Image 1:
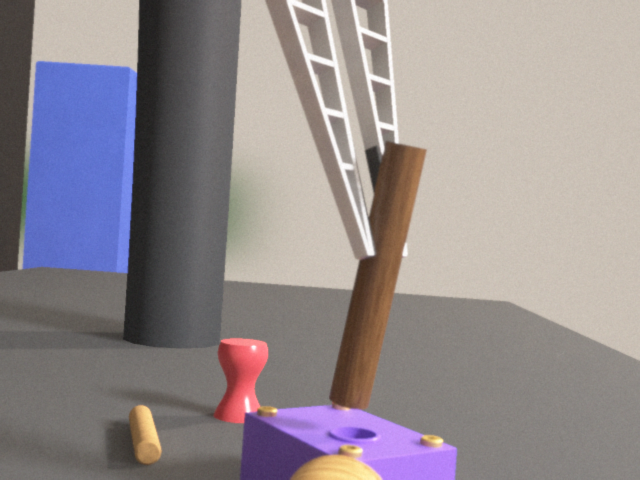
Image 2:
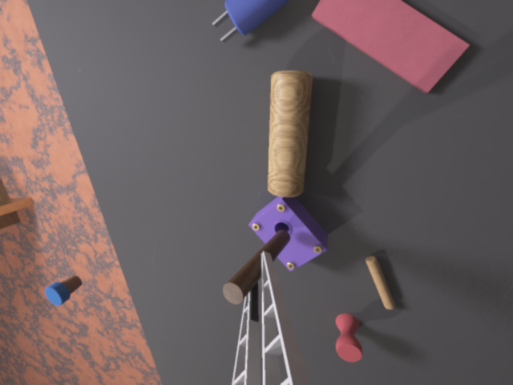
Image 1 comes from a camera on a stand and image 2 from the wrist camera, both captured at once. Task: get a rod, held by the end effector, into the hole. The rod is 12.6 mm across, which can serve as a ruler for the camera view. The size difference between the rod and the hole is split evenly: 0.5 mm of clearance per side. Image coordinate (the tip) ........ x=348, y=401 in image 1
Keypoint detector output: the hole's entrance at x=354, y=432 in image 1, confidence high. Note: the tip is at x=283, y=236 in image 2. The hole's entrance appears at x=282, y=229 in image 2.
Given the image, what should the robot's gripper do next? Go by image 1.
Tilt the rod's back end 8 degrees to the left and 6 degrees away from the viewer, pivoting on its tip. Shift the rod 2.6 mm to the right and 2.4 mm toward the viewer. Then guide it straight in.
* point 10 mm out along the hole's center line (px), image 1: x=356, y=400
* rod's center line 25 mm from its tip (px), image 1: x=365, y=325
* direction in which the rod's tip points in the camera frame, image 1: [-0.21, 0.97, 0.13]
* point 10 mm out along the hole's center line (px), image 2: x=279, y=234
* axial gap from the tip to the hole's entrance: 9.0 mm
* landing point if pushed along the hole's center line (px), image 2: x=285, y=231
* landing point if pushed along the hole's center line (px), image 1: x=346, y=430
